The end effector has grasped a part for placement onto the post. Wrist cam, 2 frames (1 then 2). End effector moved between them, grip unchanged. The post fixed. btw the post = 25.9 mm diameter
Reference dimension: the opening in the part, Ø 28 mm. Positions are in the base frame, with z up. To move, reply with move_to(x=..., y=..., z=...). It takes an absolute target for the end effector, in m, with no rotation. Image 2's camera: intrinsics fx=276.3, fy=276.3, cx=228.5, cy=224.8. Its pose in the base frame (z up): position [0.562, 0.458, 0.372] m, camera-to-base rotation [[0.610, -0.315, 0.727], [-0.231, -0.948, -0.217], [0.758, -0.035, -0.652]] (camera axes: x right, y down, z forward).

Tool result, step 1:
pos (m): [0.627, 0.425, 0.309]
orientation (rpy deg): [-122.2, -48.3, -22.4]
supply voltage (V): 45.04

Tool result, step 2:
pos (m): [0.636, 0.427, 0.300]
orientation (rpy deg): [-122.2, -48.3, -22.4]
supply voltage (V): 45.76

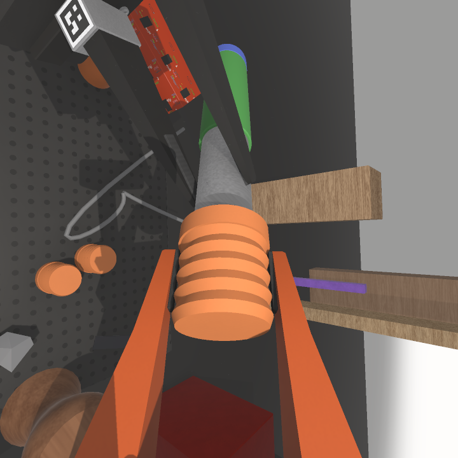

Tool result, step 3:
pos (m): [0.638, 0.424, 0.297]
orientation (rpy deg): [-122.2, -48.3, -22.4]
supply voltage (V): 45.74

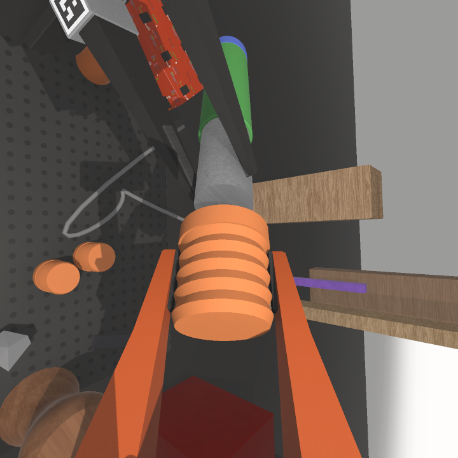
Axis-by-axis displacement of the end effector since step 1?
[0.011, -0.001, -0.012]
